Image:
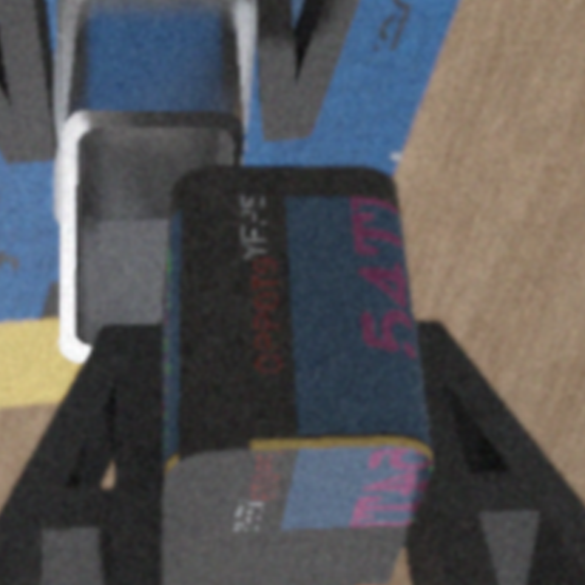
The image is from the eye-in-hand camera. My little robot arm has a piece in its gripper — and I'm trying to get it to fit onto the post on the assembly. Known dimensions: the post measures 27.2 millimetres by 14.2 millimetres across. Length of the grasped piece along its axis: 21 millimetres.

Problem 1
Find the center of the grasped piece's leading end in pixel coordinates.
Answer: (271, 272)

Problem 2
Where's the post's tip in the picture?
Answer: (150, 242)

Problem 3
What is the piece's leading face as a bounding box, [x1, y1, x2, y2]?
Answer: [159, 161, 395, 365]

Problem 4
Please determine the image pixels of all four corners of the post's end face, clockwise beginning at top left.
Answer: (64, 109), (247, 111), (226, 358), (61, 362)

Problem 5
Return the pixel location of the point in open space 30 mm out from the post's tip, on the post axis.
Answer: (144, 575)

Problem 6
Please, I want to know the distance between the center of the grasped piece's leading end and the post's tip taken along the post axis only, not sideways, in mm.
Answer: 5.9 mm

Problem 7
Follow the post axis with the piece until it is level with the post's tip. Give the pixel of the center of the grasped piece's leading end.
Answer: (266, 221)

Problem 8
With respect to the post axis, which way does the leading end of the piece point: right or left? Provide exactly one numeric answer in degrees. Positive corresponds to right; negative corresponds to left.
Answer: 1

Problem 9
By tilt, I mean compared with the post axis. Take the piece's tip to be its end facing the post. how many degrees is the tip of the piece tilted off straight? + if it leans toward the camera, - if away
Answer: +15°

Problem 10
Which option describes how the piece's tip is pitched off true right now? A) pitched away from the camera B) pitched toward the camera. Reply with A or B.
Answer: B

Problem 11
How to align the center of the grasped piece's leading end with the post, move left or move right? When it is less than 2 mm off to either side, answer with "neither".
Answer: left

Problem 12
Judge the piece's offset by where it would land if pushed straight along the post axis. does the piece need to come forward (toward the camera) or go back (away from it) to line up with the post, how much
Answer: back, 1.4 mm

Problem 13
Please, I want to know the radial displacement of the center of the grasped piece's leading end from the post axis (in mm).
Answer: 9.8 mm
